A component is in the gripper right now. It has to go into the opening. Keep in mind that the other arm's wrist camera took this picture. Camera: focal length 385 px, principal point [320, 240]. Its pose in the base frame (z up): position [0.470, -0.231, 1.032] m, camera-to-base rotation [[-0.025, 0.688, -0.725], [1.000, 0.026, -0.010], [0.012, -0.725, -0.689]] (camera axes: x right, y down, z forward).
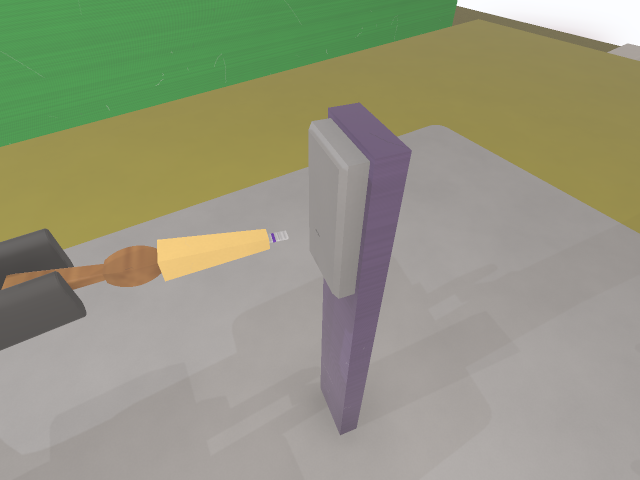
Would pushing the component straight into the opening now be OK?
Not yet. Swing the component's rear end 3 deg down in the image and 3 deg toward the camera, pivoting on its leading end. Move the component 0.0014 m down in the image and 0.0019 m away from the camera. Then push it straight in.
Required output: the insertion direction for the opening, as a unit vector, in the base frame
[-0.39, 0.92, 0.00]
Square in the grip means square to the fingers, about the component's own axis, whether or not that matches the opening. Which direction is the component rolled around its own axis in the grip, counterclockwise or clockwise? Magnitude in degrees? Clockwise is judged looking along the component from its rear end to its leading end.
Can't tell exactly from this view: probably between 4 deg counterclockwise and 42 deg counterclockwise. A closer look or another angle would help.
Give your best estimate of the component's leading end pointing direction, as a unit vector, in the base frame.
[-0.32, 0.95, 0.00]
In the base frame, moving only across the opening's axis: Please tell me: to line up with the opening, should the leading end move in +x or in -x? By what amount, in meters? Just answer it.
0.0003 m -x
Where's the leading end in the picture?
[287, 234]
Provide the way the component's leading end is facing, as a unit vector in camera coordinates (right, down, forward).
[0.95, -0.20, 0.22]
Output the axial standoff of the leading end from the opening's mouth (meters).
0.0101
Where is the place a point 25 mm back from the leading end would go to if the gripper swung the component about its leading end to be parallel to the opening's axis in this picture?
[206, 255]
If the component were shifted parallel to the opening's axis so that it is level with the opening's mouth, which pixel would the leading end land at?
[317, 227]
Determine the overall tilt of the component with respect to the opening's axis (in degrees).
4
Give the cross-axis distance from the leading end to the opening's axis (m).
0.0024
